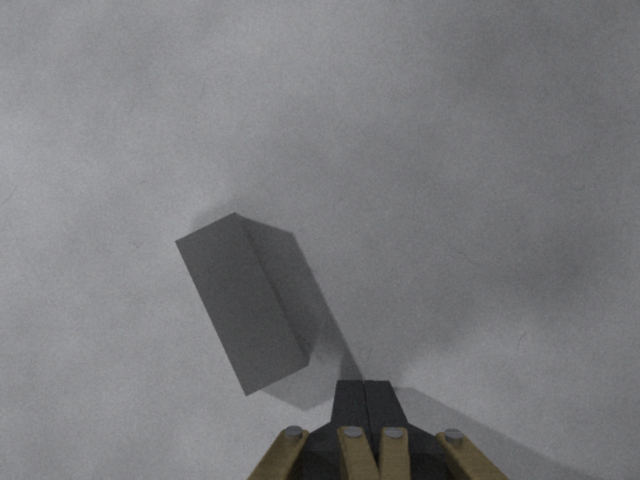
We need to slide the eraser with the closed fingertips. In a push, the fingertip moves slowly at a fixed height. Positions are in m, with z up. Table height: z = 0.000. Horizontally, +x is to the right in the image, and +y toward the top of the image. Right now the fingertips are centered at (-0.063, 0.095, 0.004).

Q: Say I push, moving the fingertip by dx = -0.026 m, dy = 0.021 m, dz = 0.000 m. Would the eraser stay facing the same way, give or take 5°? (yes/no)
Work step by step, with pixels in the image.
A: The push goes from (363, 397) to (287, 335).
In the image, it goes mostly left.
The center of mass is at (244, 301).
The push's line passes through the center of mass.
Pushing left, through the center of mass, slides it with almost no turn.
Answer: yes
